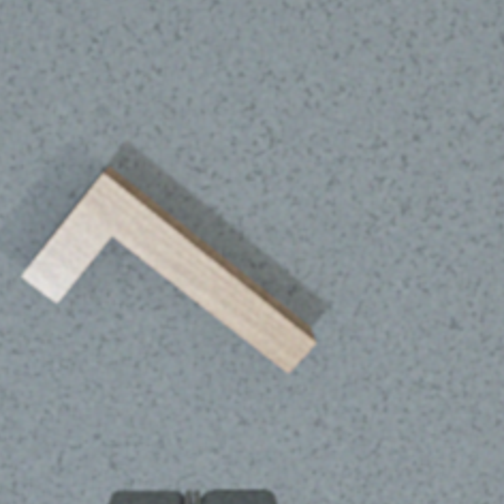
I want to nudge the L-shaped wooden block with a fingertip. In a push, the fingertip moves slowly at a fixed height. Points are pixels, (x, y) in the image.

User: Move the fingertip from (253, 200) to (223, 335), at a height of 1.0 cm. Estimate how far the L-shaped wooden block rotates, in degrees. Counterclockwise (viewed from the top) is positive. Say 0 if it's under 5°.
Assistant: -32
